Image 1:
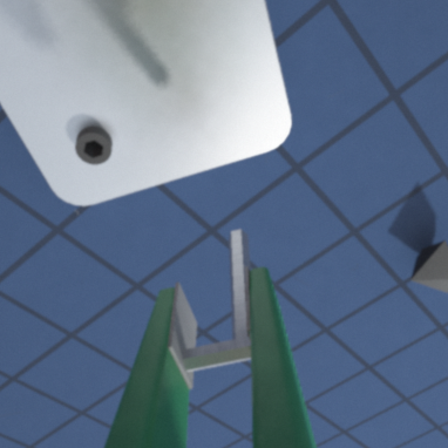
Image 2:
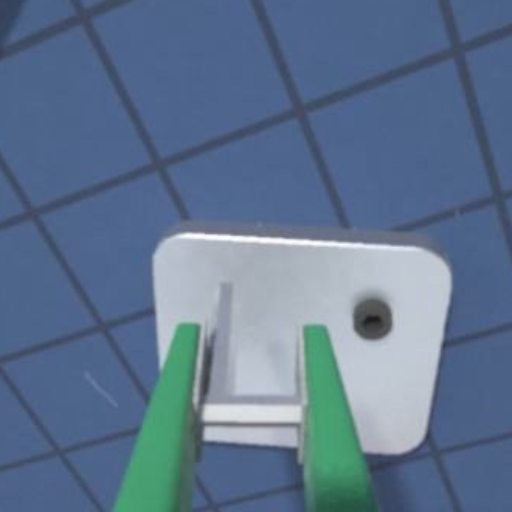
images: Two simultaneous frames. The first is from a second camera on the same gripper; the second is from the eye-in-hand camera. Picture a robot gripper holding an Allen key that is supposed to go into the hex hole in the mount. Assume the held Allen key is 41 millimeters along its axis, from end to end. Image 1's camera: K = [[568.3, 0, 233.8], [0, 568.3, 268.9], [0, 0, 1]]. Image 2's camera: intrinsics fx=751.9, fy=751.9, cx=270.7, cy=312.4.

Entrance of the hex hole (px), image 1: (93, 149)
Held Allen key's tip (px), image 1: (238, 235)
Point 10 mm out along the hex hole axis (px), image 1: (91, 167)
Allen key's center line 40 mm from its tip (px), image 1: (244, 353)
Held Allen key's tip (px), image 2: (227, 291)
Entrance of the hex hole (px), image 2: (372, 324)
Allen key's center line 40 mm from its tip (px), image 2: (216, 415)
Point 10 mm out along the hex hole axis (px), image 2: (374, 346)
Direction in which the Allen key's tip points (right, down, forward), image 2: [-0.01, -0.53, 0.85]
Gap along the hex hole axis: 27.2 mm
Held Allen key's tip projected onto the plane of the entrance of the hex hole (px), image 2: (242, 233)
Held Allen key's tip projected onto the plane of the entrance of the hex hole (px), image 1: (227, 181)
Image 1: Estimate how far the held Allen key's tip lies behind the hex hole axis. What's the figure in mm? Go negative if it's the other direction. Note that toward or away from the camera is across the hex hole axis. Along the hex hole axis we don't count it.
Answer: 11.7
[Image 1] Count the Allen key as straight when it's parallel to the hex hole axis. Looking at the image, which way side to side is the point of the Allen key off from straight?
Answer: Right
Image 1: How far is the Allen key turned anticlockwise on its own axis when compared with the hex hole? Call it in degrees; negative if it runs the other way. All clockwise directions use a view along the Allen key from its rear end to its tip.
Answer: 0
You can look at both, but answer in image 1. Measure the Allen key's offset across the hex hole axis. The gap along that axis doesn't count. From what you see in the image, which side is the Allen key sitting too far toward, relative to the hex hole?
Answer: The right
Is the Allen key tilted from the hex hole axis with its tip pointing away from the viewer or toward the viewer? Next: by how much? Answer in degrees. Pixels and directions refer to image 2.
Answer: 0 deg
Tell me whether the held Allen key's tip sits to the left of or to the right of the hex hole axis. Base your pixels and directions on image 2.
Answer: Left
